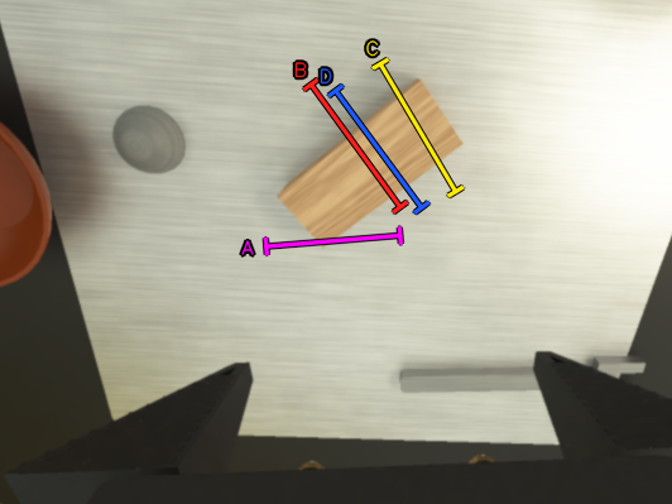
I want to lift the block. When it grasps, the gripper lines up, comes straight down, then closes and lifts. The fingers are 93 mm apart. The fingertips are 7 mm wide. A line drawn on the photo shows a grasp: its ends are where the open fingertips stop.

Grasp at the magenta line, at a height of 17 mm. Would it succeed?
No.
